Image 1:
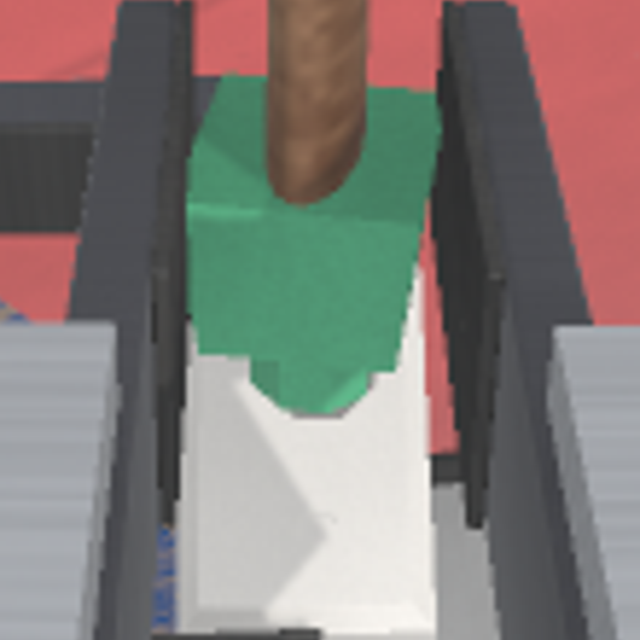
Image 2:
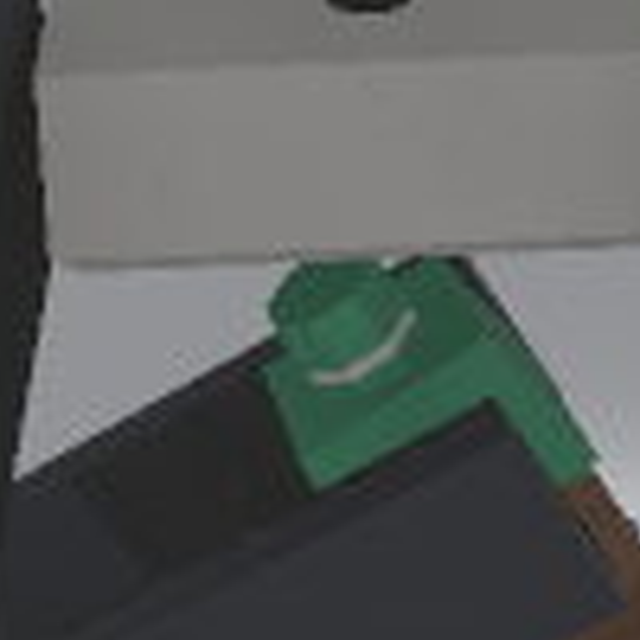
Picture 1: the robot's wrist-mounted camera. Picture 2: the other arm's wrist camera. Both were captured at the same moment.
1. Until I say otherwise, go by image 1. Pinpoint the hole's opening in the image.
[318, 366]
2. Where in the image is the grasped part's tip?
[311, 379]
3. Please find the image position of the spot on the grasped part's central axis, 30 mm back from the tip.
[318, 52]
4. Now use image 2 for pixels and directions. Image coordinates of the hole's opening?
[370, 196]
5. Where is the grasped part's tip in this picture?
[318, 283]
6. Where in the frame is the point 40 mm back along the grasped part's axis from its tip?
[561, 609]
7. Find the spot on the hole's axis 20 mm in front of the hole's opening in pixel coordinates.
[373, 421]
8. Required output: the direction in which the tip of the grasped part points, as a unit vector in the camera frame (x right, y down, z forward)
[-0.53, -0.73, -0.43]
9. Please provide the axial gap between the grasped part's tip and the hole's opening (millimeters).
7.0 mm
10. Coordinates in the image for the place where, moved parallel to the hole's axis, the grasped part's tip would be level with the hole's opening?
[316, 201]
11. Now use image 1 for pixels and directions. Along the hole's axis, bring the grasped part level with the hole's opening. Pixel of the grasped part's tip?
[314, 410]
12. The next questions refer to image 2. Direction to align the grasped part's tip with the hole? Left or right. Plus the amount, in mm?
Right, 4.1 mm
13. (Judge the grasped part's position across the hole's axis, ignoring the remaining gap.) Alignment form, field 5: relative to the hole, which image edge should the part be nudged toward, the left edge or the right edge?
Right edge
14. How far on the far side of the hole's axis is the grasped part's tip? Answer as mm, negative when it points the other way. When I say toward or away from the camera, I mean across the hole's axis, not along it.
-0.7
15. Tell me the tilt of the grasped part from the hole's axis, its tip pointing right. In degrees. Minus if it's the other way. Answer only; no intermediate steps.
-30
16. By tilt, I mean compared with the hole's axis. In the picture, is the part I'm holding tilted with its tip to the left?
Yes
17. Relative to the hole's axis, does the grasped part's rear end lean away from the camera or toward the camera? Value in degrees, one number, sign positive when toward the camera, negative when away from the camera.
-5
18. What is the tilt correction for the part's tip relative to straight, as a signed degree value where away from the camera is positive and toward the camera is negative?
+5°
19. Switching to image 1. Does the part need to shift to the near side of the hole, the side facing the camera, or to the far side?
far
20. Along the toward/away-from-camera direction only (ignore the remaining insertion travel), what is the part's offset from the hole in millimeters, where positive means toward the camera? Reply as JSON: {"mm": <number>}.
{"mm": 4.1}
